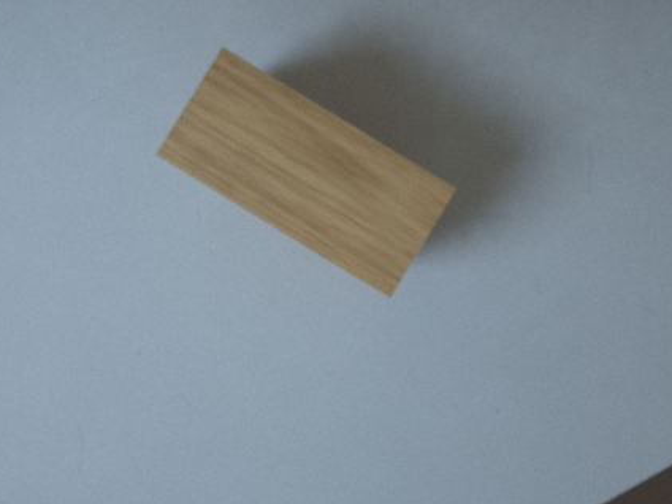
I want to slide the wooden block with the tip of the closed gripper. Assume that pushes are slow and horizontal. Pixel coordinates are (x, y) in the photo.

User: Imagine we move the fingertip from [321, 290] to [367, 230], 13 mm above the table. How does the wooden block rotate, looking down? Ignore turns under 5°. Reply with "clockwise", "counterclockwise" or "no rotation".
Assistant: counterclockwise
